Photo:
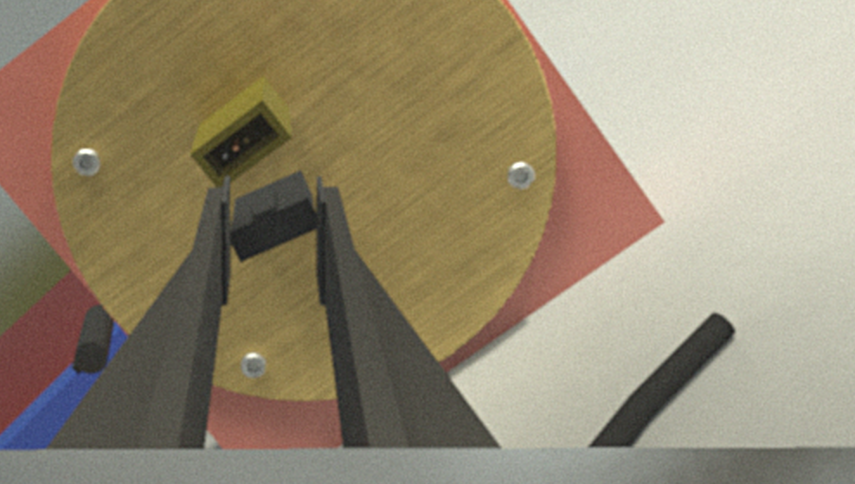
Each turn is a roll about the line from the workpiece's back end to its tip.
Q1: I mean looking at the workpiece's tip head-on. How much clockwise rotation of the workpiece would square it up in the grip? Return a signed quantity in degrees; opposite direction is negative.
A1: -24
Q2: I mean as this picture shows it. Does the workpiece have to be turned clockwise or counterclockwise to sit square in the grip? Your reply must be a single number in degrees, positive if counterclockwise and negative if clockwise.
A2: -24
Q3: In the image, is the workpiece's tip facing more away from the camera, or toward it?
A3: Away
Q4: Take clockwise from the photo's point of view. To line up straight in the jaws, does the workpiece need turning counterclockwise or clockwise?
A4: Clockwise
